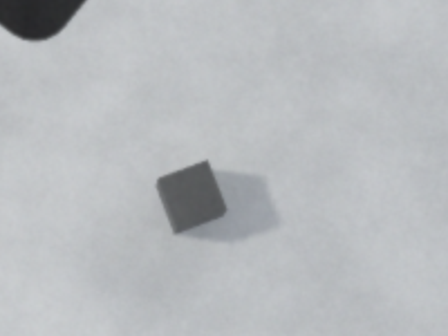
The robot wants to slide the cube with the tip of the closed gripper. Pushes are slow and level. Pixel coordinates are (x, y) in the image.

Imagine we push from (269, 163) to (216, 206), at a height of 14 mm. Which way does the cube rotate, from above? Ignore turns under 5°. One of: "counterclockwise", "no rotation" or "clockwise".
clockwise
